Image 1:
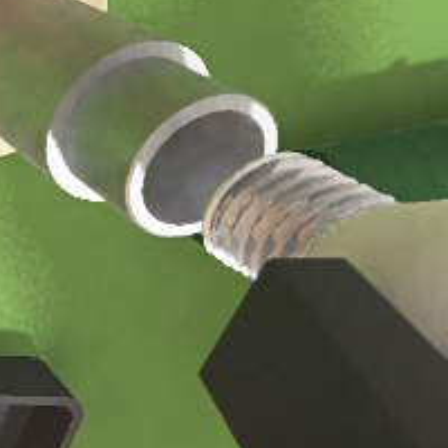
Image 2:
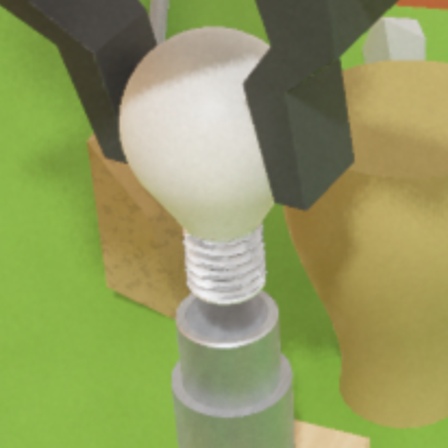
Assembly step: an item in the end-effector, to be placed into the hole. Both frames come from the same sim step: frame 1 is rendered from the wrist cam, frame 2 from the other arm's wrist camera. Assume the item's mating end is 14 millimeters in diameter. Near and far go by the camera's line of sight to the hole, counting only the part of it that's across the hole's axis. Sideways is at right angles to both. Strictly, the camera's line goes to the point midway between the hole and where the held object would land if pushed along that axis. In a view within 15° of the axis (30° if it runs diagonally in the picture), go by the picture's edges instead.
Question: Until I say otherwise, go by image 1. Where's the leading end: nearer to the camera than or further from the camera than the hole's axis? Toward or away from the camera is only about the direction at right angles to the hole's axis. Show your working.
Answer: Image 1: leading end at [258, 205], hole at [203, 170]
Image 2: leading end at [227, 282], hole at [226, 312]
Let g be the gap along the axis, d the offset away from image 1's camera, and s the offset downward in image 1
s ≈ 0.1 mm
In image 1 it looks 6.8 mm out along the axis: 0.72 g + 0.69 d = 6.8
In image 2 it looks 5.3 mm out along the axis: 0.79 g - 0.57 d - 0.21 s = 5.3
Solving: g = 7.9 mm, d = 1.6 mm
Answer: Further
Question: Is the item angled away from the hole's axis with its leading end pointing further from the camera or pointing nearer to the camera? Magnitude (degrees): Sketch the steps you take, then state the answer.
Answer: Leading end at [258, 205]
20 mm back along its center line: [412, 300]
If it were straight, that would be at [413, 300]
The difference has a component of 0.7 px nearer to the camera
At about 7.06 px/mm, that's 0.7 / 7.06 = 0.1 mm
Its rear end leans asin(0.1 / 20) = 0° that way
Answer: 0°
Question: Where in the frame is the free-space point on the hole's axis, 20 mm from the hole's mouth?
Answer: [336, 251]
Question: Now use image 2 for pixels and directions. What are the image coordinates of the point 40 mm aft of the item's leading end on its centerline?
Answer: [211, 79]
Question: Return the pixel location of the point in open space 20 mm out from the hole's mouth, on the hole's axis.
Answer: [219, 220]
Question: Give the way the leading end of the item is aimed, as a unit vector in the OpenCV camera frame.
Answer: [0.03, 0.79, 0.62]
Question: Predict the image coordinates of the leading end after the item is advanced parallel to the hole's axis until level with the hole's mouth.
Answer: [229, 318]
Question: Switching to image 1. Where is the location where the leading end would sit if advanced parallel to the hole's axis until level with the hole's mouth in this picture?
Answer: [211, 176]
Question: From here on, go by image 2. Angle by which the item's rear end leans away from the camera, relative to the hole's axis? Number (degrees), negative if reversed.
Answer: 0
